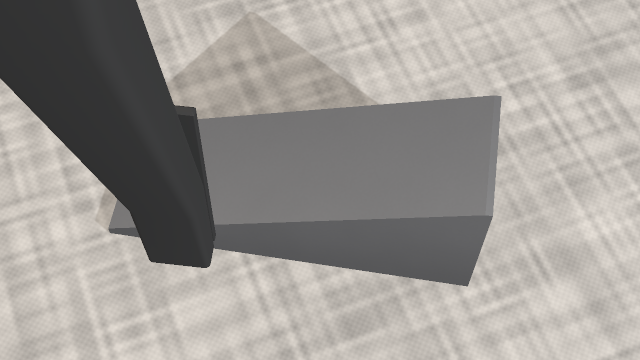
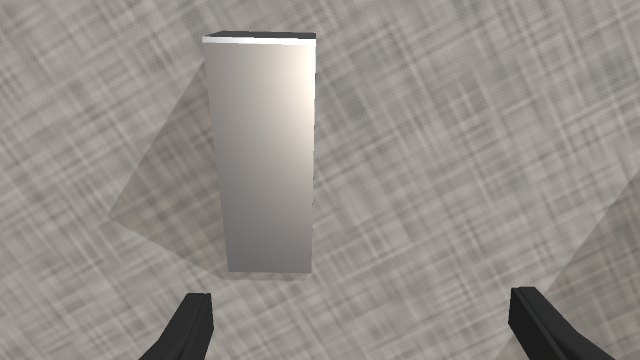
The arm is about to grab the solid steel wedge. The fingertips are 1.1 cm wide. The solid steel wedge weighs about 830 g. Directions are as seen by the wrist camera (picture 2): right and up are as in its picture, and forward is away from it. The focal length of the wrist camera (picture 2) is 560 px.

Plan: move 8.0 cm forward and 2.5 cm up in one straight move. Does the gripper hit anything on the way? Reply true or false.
false

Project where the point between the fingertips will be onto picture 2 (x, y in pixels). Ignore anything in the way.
(345, 201)

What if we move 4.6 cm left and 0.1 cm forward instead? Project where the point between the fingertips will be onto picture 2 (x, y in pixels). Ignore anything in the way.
(190, 307)

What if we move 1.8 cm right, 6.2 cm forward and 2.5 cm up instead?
(395, 205)

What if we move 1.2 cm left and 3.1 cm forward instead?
(315, 286)

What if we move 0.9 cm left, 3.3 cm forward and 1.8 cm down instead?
(325, 341)

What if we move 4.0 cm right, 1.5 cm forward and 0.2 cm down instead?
(493, 304)
